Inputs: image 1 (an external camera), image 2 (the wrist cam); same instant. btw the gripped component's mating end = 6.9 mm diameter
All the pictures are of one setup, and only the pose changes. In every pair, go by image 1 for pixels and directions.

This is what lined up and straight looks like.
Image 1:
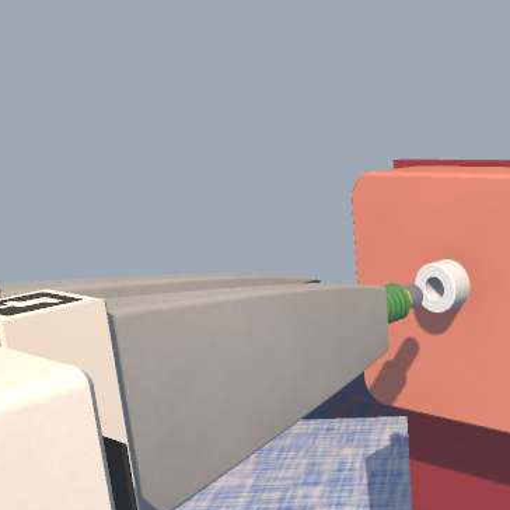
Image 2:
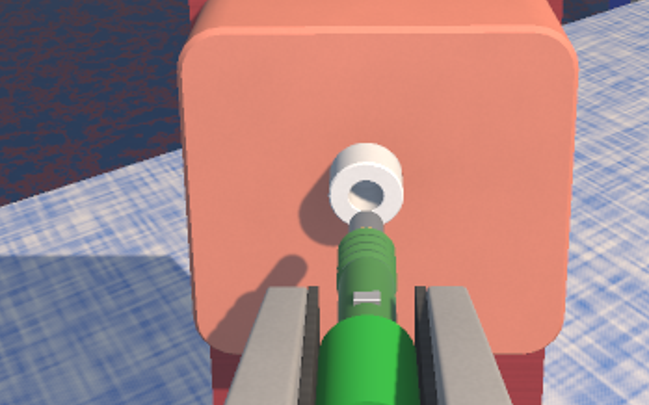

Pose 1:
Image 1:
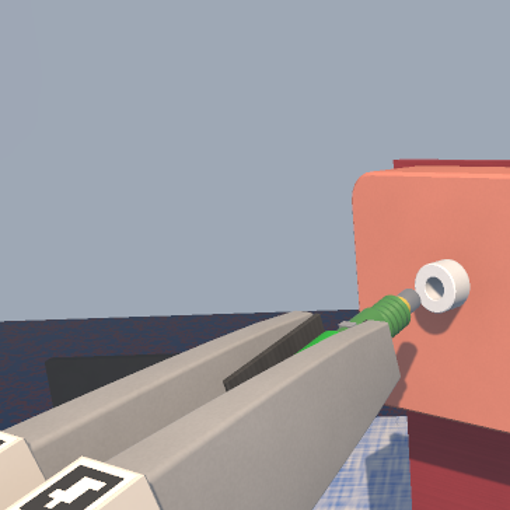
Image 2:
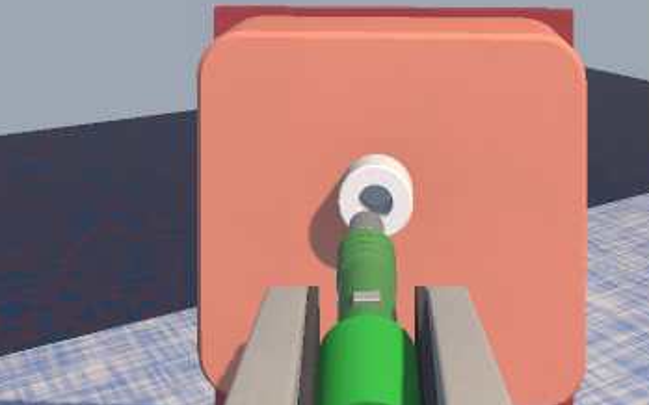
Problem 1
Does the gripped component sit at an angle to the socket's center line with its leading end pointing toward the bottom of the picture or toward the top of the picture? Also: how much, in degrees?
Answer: 14.3° up
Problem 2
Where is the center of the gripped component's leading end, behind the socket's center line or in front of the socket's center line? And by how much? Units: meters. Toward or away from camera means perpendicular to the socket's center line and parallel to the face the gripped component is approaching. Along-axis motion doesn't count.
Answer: 0.0017 m behind
